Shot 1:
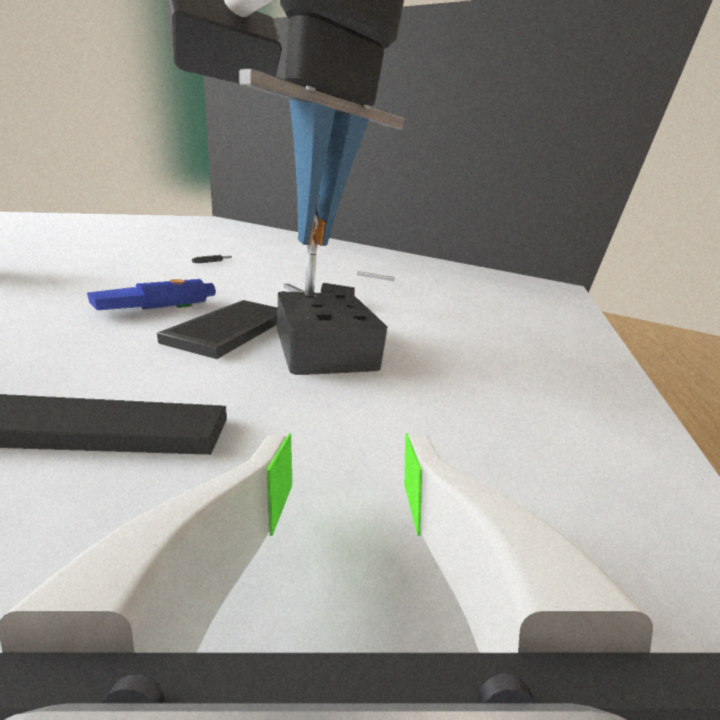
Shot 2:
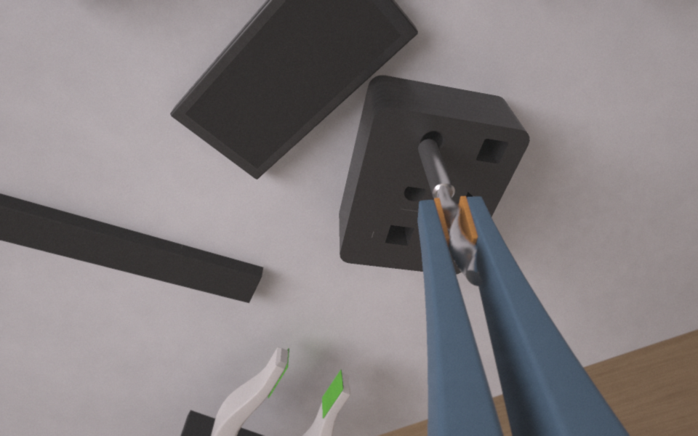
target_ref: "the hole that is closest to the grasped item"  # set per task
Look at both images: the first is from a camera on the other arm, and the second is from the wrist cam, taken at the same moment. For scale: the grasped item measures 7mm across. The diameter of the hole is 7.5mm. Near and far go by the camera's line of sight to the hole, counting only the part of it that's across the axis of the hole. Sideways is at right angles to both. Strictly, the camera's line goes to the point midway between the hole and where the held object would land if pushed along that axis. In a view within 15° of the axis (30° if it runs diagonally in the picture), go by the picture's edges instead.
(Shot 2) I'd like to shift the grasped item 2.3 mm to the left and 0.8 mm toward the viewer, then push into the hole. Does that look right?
Not yet. That move goes the wrong way. Shift the grasped item 2.3 mm to the right and 0.8 mm toward the viewer. Then slide it straight in.
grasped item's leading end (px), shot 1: (309, 295)
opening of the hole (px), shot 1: (310, 295)
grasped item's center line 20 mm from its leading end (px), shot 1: (311, 267)
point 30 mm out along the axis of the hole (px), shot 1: (313, 253)
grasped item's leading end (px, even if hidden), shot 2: (427, 146)
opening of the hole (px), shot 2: (432, 141)
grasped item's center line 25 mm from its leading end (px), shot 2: (441, 185)
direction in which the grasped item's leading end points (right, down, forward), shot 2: [-0.04, -0.62, 0.78]
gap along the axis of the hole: 0.7 mm
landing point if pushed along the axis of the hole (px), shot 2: (427, 145)
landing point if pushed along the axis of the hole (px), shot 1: (309, 296)
